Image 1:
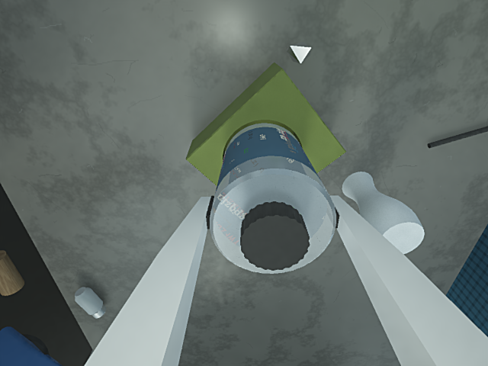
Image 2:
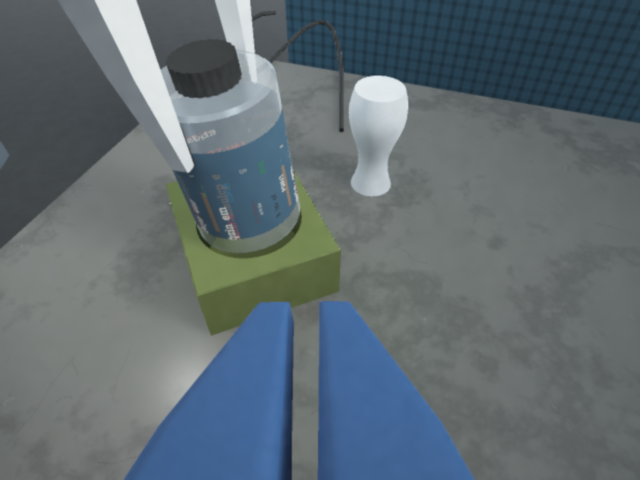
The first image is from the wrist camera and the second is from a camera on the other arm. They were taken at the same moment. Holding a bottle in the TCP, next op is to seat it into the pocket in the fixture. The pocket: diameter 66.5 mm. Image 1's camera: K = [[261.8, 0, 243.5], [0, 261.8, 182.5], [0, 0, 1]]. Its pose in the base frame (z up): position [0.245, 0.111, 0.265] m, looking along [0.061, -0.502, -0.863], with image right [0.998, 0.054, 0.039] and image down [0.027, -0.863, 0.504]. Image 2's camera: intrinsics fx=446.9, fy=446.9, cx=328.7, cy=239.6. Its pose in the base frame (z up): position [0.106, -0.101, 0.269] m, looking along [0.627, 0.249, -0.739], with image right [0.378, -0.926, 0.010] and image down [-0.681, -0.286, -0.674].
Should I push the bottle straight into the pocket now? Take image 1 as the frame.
Not yet. Tilt the bottle's tail end 5° farther from the camera, pivoting on its leading end. Then guide it straight in.
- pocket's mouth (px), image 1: [262, 159]
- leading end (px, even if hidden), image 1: [263, 161]
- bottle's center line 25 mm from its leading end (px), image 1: [265, 174]
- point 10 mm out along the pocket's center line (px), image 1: [264, 164]
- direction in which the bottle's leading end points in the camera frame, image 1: [0.01, -0.44, 0.90]
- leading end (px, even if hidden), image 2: [249, 215]
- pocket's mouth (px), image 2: [249, 218]
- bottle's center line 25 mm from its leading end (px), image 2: [240, 185]
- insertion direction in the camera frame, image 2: [-0.01, 0.67, 0.74]
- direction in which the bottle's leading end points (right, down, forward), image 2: [0.08, 0.65, 0.75]
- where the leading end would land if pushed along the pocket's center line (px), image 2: [250, 218]
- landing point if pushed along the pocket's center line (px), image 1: [262, 160]
